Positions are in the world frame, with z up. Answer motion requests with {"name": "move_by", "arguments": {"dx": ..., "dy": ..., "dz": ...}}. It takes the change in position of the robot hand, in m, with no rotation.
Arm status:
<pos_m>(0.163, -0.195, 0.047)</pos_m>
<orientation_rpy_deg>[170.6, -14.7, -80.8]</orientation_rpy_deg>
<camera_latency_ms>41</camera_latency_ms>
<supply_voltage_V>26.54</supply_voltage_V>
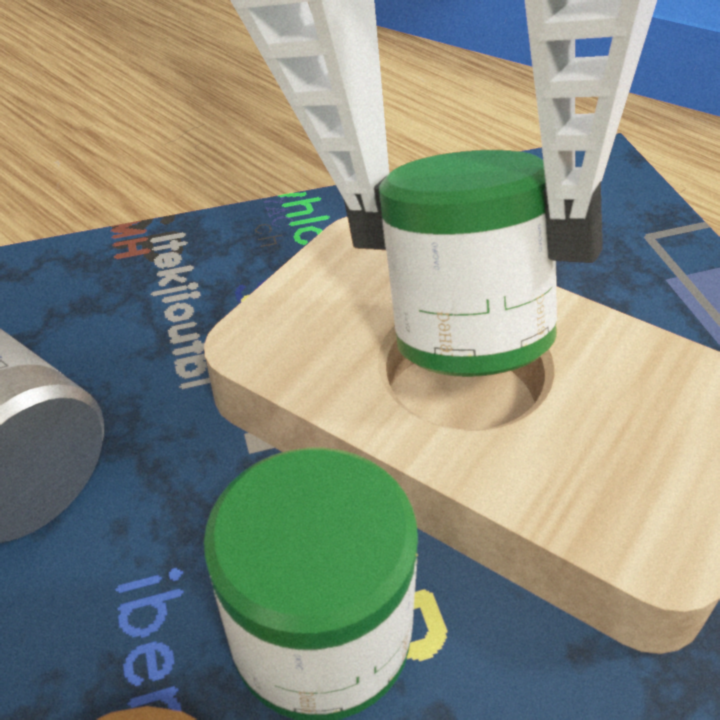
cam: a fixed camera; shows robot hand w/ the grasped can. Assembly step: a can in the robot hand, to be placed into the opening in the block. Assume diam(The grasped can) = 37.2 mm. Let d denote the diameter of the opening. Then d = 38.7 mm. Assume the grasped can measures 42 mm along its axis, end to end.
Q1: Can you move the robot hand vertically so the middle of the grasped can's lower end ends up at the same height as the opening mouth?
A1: {"name": "move_by", "arguments": {"dx": 0.000, "dy": 0.000, "dz": -0.007}}

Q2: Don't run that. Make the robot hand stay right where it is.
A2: {"name": "move_by", "arguments": {"dx": 0.000, "dy": 0.000, "dz": 0.000}}
